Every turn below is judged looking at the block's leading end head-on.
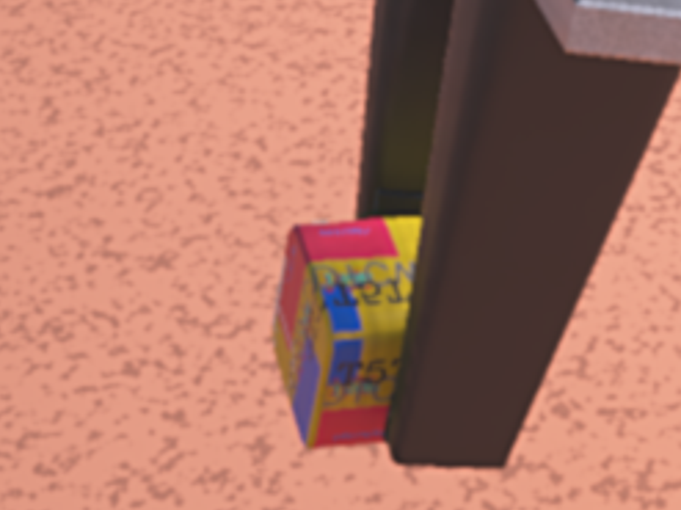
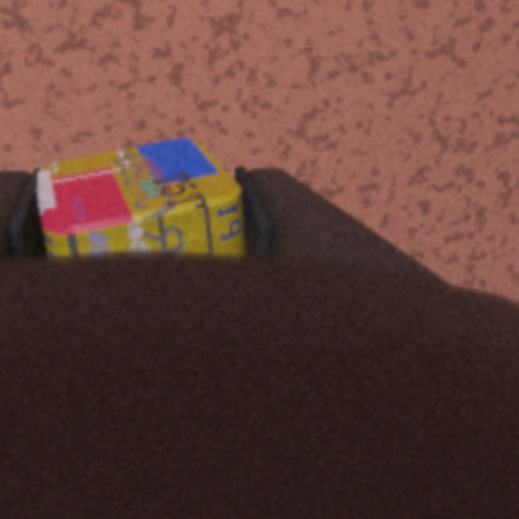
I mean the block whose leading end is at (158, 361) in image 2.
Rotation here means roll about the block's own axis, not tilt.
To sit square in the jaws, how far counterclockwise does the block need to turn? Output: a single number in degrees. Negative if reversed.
10

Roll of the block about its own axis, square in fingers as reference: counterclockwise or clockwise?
clockwise
